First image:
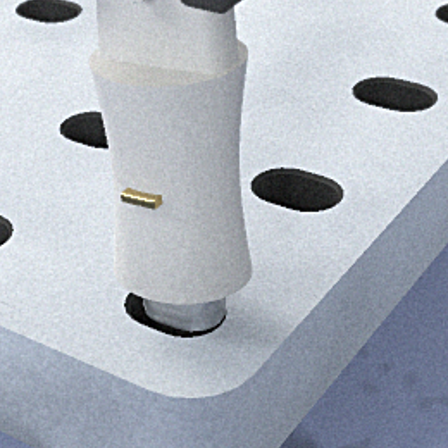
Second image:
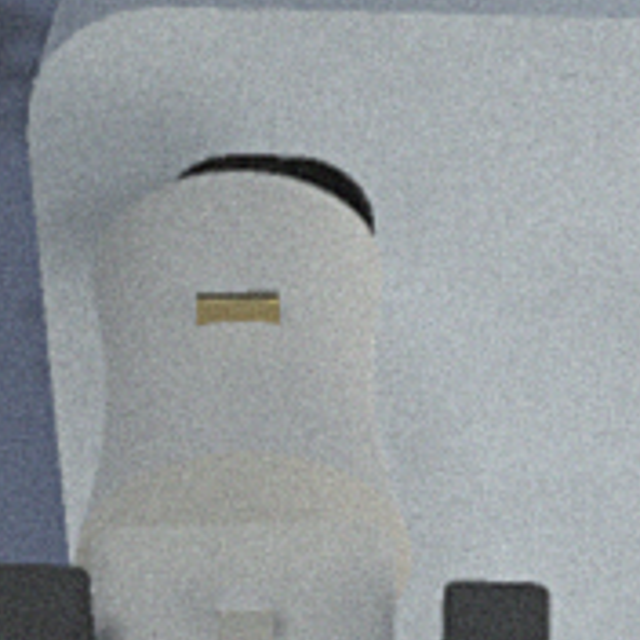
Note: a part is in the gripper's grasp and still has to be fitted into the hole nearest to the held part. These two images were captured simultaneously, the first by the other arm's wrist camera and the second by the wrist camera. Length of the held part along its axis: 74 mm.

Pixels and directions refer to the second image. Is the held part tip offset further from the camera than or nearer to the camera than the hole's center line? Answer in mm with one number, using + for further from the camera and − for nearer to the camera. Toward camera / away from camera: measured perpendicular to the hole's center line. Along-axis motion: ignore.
-0.5

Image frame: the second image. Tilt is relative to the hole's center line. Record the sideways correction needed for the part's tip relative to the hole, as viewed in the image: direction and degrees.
Right, 6°

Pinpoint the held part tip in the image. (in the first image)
(185, 311)

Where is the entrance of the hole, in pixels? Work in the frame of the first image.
(174, 307)

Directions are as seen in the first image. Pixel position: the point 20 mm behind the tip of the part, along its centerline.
(176, 197)

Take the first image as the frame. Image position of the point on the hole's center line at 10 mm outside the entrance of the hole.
(175, 255)

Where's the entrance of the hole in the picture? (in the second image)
(268, 224)

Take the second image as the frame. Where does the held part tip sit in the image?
(236, 219)

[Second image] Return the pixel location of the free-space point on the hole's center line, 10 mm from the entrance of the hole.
(258, 296)

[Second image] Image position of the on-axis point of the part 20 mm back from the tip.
(239, 373)

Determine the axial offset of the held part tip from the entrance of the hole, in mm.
0.8

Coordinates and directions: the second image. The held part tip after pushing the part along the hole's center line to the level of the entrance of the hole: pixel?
(237, 213)

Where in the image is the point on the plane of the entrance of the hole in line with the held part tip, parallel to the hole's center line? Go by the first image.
(185, 315)

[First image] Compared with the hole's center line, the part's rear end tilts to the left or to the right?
left

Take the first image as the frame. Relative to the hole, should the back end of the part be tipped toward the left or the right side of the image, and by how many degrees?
Toward the right side, 4 degrees
